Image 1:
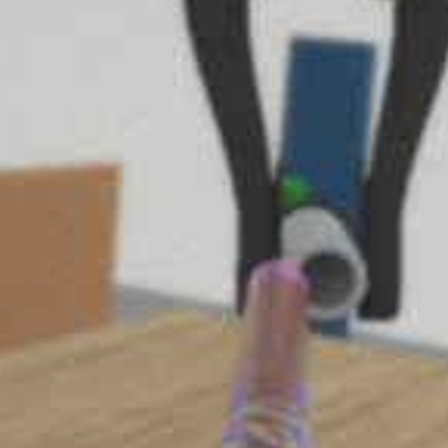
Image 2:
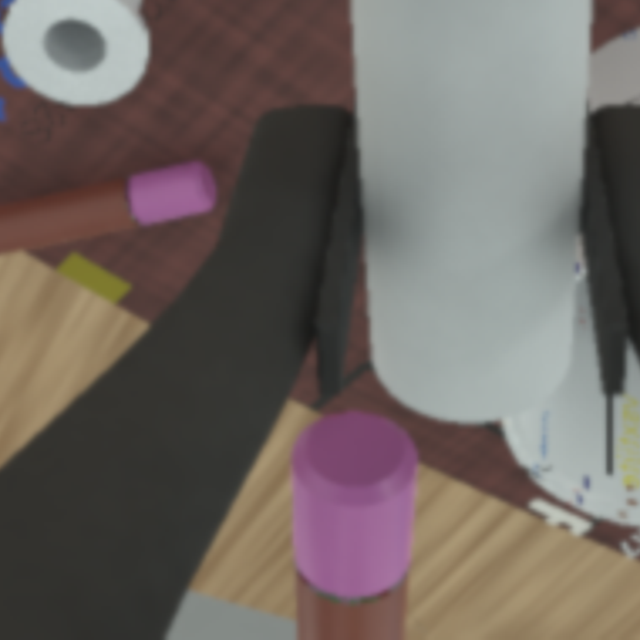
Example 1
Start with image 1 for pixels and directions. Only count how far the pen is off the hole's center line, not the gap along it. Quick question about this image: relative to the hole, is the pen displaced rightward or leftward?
It's displaced leftward.

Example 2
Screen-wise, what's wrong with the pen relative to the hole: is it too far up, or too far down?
It's too far up on the screen.

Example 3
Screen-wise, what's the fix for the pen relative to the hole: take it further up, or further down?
Take it further down on the screen.

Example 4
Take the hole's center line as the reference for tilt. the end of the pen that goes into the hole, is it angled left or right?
right

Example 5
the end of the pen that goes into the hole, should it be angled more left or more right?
left

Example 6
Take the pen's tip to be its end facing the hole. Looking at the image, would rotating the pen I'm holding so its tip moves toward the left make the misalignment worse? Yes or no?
No
